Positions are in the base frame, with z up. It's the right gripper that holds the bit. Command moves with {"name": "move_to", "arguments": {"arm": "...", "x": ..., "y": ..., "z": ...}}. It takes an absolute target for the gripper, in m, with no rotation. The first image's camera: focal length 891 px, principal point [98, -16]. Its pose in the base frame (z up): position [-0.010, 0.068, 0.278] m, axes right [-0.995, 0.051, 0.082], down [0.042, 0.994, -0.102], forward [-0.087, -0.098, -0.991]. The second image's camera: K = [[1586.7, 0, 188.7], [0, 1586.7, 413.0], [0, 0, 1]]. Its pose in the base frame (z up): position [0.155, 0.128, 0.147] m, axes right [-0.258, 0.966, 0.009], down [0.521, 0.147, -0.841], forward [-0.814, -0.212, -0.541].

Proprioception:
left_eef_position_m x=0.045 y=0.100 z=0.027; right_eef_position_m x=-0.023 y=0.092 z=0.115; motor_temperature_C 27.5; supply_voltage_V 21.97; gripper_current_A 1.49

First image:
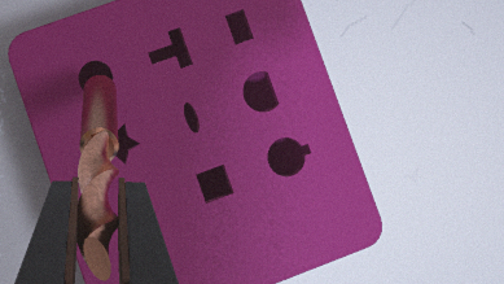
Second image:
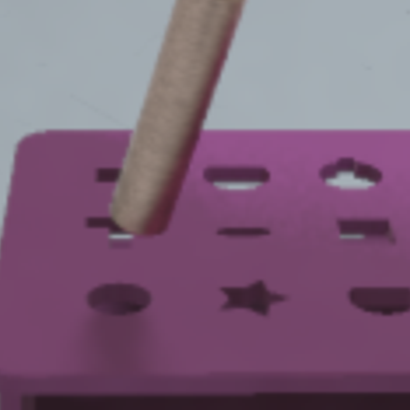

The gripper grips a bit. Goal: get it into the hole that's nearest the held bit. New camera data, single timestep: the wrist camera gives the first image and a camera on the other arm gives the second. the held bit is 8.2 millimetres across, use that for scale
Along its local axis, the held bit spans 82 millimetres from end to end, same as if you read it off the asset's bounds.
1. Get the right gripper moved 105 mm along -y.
{"name": "move_to", "arguments": {"arm": "right", "x": -0.023, "y": -0.013, "z": 0.115}}
